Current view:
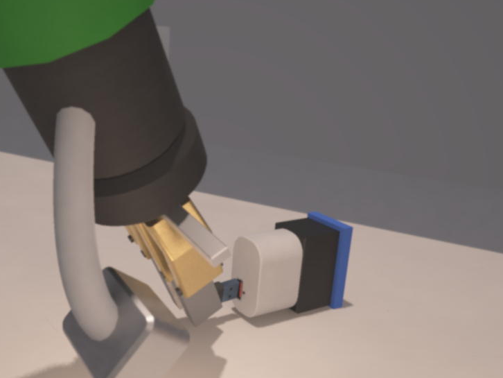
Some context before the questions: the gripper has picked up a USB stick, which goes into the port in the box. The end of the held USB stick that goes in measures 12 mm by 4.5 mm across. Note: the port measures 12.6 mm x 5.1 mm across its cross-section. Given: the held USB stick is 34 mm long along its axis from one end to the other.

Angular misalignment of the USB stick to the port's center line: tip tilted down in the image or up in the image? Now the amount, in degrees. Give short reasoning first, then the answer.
Tip at [236, 288]
10 mm back along its center line: [222, 292]
If it were straight, that would be at [222, 291]
The difference has a component of 1.2 px down in the image
At about 1.74 px/mm, that's 1.2 / 1.74 = 0.7 mm
Its back end leans asin(0.7 / 10) = 4° that way, so its tip points up in the image
Final answer: 4° up

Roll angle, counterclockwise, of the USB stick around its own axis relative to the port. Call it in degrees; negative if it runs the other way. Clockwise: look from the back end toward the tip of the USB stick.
-12

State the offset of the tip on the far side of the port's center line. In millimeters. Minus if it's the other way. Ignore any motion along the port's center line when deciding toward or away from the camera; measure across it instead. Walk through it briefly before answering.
Tip at [236, 288], port at [238, 289]
Gap along the axis ≈ 2.4 mm
Pushed straight in, it lands at [239, 287]
Its miss has a component of 0.8 px closer to the camera
Scale that way ≈ 0.93 px/mm
Offset = 0.8 / 0.93 = 0.9 mm
Final answer: -0.9
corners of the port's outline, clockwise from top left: [237, 277], [242, 281], [240, 300], [235, 297]
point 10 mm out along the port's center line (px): [224, 292]
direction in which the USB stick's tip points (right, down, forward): [0.83, -0.17, 0.53]
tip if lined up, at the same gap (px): [235, 289]
